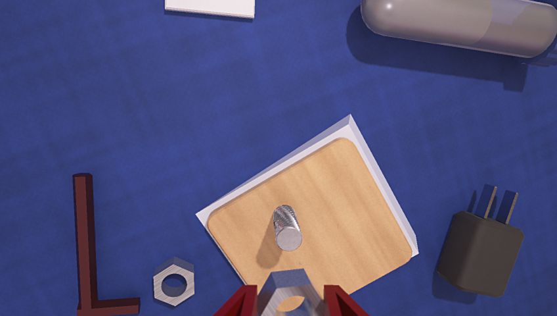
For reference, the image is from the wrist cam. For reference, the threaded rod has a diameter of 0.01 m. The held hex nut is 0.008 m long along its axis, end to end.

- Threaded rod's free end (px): [289, 239]
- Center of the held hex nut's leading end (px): [287, 295]
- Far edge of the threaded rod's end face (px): [291, 251]
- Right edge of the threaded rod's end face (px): [302, 237]
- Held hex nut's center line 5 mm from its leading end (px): [291, 305]
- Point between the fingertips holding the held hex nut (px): [290, 297]
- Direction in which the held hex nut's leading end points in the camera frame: [-0.19, -0.23, 0.95]
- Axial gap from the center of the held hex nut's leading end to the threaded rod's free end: 32.1 mm
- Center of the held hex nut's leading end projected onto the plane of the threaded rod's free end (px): [279, 242]
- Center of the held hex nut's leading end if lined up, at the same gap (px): [299, 291]
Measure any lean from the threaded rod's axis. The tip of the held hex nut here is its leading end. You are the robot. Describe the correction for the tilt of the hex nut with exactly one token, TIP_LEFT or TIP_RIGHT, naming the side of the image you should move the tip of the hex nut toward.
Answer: TIP_RIGHT
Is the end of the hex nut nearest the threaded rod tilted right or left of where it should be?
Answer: left
